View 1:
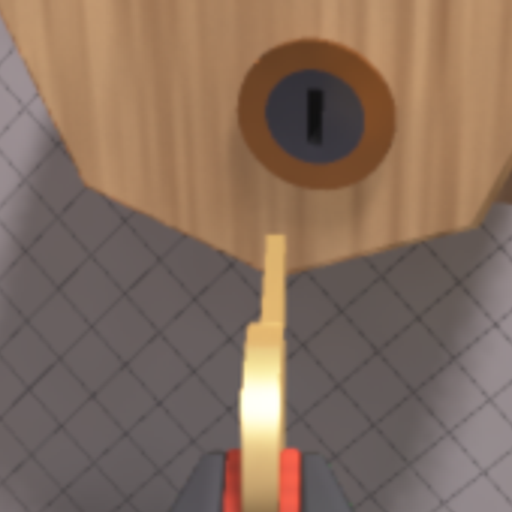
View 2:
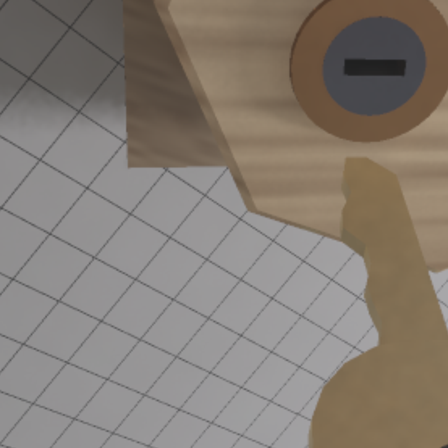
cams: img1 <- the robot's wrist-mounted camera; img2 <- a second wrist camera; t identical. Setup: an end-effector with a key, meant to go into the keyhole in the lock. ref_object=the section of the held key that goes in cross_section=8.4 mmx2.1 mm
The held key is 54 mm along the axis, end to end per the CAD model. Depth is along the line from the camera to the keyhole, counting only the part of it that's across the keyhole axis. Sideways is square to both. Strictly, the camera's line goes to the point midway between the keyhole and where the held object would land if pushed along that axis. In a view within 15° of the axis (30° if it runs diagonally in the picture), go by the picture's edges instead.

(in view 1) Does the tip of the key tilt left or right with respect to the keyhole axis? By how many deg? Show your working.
Tip at (277, 253)
30 mm back along its center line: (269, 392)
If it were straight, that would be at (204, 387)
The difference has a component of 58.7 px right
At about 9.52 px/mm, that's 58.7 / 9.52 = 6.2 mm
Its tail end leans asin(6.2 / 30) = 12° that way, so its tip points left
So: left, 12°
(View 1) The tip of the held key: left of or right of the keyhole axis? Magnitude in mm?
right, 4.8 mm
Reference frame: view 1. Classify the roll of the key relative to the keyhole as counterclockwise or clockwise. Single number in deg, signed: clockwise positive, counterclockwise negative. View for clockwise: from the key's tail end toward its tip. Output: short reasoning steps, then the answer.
Across its tip, its midline runs from (268, 253) to (285, 253)
Matched to the keyhole, that would run from (268, 253) to (285, 253)
So it's rolled about 0°
So: 0
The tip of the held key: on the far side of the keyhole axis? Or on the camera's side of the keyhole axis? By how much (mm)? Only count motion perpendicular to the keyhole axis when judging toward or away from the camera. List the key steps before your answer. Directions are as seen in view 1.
View 1: tip at (277, 253), keyhole at (314, 117)
View 2: tip at (354, 164), keyhole at (375, 67)
Let g be the gap along the axis, d the offset away from view 1's camera, and s the offset to the right in view 1
s ≈ 4.8 mm
In view 1 it looks 17.0 mm out along the axis: 0.43 g + 0.9 d - 0.03 s = 17.0
In view 2 it looks 8.3 mm out along the axis: 0.49 g - 0.76 d + 0.42 s = 8.3
Solving: g = 24.3 mm, d = 7.4 mm
So: far side, 7.4 mm
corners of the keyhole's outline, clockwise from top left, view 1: (306, 88), (323, 89), (322, 146), (306, 144)
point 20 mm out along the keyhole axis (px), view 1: (278, 176)
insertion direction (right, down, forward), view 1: [0.24, -0.54, 0.80]
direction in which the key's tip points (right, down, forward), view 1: [0.01, -0.56, 0.83]
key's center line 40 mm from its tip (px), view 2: (439, 442)
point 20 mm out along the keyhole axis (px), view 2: (416, 139)
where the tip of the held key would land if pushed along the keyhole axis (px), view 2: (310, 72)
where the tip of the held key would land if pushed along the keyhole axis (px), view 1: (320, 174)
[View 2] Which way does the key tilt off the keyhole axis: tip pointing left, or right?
right
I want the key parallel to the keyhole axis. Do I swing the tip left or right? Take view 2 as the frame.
left
